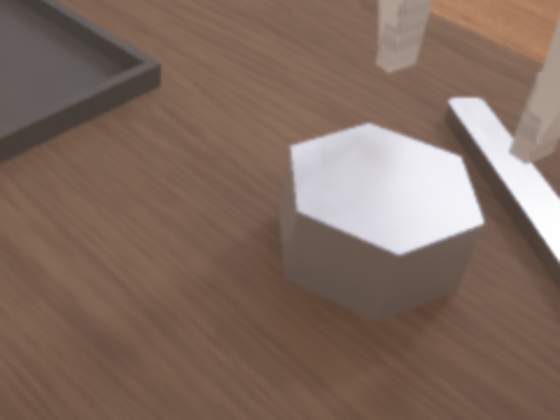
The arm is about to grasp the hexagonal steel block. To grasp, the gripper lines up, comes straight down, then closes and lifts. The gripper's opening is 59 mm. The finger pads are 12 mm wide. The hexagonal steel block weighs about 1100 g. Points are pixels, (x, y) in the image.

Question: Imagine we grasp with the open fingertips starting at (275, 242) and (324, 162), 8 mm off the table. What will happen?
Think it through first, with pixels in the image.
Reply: Way in: a finger hits the hexagonal steel block at (301, 198).
Answer: A finger hits the hexagonal steel block on the way in.
